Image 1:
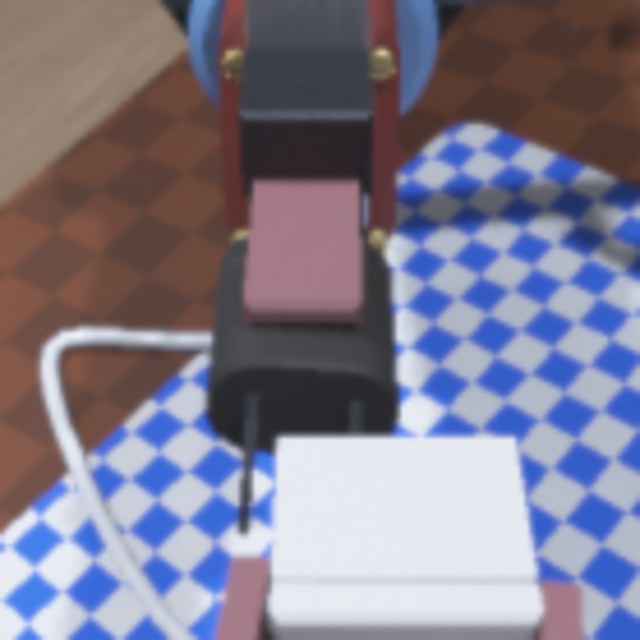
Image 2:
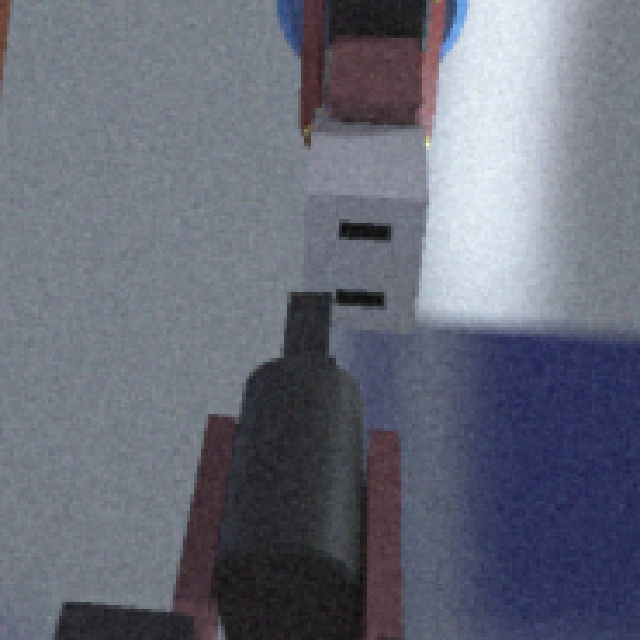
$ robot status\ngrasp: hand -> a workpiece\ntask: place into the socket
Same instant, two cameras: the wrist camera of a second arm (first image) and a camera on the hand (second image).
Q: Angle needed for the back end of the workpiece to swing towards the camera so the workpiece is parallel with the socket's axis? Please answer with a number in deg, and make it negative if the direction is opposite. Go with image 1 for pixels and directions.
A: 0

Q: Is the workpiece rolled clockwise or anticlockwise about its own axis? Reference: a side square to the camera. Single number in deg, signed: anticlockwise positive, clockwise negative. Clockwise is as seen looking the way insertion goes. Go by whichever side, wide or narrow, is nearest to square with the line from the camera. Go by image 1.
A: 3

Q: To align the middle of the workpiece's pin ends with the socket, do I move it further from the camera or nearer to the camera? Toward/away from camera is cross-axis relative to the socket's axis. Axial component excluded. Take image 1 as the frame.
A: nearer

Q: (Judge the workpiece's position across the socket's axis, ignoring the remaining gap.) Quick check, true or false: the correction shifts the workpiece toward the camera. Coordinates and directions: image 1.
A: True

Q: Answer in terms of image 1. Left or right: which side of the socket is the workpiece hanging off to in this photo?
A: left

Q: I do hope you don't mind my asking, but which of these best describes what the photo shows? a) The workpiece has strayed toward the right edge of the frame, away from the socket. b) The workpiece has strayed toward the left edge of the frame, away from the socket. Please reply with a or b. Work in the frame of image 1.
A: b

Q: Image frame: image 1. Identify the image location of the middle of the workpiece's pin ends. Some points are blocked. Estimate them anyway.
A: [299, 521]

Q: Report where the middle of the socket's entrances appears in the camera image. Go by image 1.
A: [394, 495]

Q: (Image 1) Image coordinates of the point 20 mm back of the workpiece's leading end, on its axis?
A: [302, 404]

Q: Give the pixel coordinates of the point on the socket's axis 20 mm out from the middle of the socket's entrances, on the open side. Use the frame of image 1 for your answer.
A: [387, 376]

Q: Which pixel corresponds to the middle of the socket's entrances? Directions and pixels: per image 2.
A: [361, 265]

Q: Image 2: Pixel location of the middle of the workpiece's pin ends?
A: [313, 327]

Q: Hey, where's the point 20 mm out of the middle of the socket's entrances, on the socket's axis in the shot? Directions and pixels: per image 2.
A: [358, 364]

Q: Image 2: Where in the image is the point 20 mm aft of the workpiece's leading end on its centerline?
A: [304, 430]

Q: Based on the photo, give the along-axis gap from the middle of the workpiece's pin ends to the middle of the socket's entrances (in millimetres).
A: 2.4 mm

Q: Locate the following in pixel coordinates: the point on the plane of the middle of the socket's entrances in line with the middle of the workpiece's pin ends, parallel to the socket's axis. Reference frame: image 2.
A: [314, 316]

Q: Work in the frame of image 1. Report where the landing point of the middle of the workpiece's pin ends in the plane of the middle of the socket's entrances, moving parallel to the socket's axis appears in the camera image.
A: [299, 537]

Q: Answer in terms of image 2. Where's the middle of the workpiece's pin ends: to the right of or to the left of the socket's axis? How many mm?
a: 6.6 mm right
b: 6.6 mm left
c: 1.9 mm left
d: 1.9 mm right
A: b

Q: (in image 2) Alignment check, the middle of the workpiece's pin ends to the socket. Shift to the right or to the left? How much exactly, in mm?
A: right, 6.6 mm
